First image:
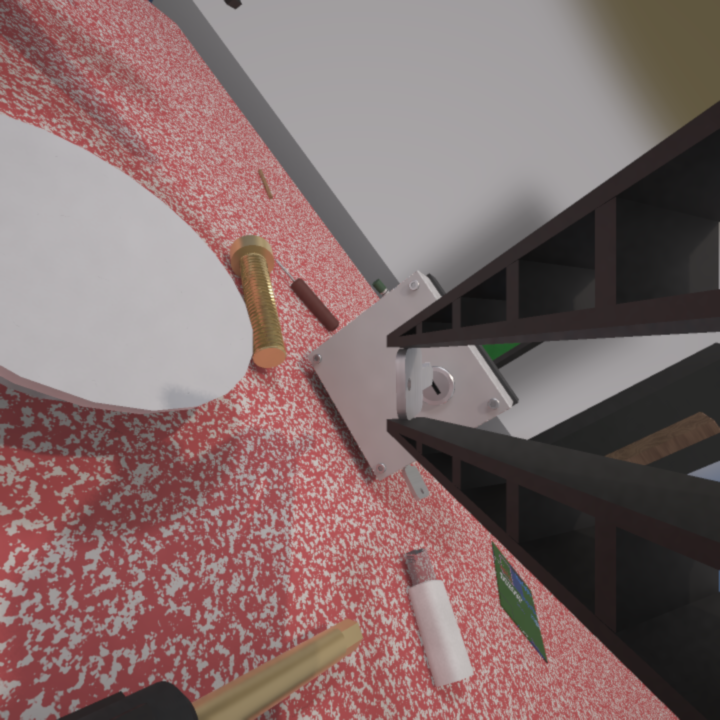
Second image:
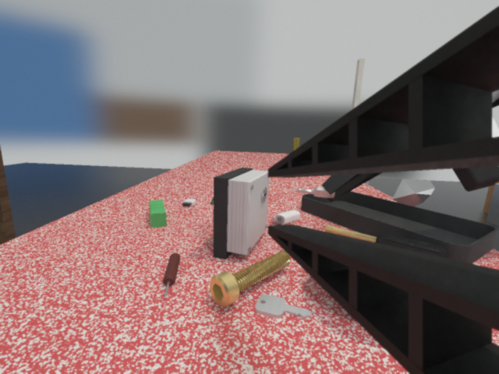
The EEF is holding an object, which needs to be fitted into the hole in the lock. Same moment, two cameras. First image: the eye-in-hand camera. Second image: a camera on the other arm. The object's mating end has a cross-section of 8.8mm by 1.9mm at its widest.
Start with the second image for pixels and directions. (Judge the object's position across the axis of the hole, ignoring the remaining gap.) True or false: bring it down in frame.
True

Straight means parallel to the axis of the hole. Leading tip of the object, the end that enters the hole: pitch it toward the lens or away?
Away

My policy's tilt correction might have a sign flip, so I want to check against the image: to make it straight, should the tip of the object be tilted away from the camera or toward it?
The tip should be tilted away from the camera.

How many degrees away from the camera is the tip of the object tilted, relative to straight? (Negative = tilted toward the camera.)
-2°

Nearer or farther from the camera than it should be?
nearer
